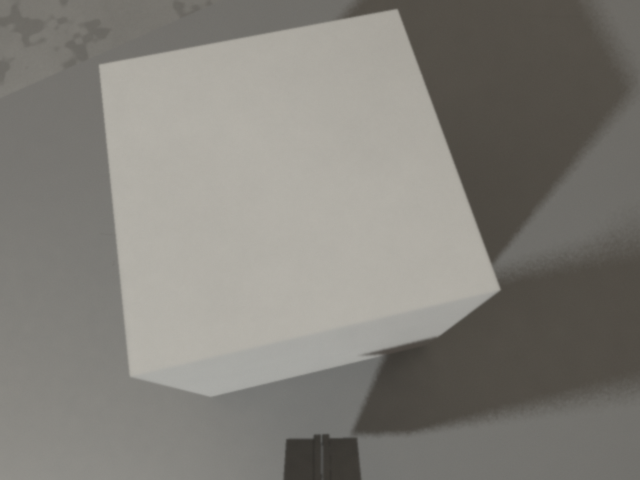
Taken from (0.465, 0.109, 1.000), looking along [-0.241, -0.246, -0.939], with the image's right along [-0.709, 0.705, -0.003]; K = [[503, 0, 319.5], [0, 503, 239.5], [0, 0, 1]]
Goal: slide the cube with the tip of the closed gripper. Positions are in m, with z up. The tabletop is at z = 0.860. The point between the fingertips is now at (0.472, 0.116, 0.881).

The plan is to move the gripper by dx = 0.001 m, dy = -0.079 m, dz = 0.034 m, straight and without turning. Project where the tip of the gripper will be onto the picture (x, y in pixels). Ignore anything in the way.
(26, 169)

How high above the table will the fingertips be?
0.055 m

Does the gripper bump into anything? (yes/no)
yes
